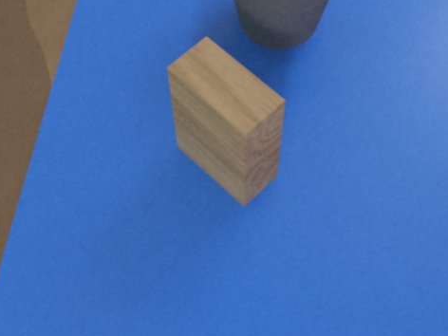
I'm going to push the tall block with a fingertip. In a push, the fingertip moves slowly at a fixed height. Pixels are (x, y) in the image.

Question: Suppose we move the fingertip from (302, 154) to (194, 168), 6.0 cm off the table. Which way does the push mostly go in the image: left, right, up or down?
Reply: left

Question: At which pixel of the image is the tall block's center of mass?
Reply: (226, 125)

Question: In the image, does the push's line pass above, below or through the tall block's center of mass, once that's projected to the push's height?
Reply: Below it

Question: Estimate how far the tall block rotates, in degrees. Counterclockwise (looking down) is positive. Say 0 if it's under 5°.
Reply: -33
